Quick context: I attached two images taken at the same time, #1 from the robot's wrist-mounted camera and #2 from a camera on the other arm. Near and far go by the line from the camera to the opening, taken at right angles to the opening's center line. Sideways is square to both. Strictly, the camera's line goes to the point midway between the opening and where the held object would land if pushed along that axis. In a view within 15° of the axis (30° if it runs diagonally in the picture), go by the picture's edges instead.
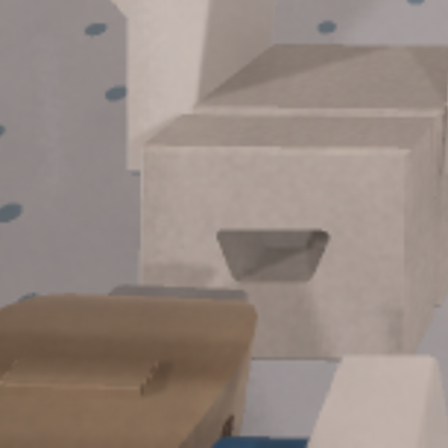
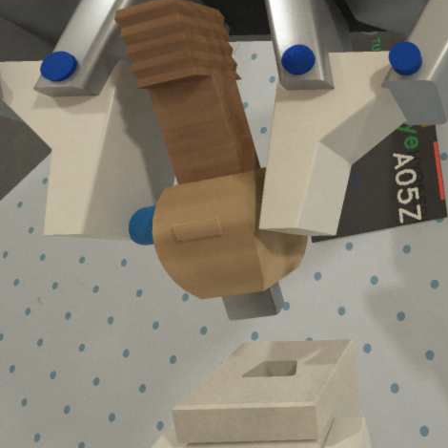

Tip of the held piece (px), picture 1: (179, 314)
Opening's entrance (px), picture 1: (272, 256)
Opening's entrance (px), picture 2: (274, 368)
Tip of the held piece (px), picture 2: (261, 311)
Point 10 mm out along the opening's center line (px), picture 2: (267, 314)
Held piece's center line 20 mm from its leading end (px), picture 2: (225, 192)
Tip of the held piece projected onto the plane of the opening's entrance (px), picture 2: (270, 378)
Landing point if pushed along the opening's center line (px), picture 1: (263, 223)
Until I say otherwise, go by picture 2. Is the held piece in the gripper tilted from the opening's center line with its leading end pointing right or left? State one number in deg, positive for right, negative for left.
8
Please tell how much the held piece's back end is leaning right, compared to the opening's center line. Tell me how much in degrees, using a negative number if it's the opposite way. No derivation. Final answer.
-8
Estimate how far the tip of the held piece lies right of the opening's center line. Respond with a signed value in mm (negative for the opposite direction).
-1
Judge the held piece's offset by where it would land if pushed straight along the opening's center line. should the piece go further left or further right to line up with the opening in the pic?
further right
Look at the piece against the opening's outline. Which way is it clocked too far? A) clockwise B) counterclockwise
A
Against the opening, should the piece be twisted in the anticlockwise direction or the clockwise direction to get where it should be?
anticlockwise
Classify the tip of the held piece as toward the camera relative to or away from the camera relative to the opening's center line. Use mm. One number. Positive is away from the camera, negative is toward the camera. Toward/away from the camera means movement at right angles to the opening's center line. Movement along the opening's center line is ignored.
-3
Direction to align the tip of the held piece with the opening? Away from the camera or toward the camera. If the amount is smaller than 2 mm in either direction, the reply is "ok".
Away
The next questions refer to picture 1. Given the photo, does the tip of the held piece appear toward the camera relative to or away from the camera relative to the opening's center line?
Toward
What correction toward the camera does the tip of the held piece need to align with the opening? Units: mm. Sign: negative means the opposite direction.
-1
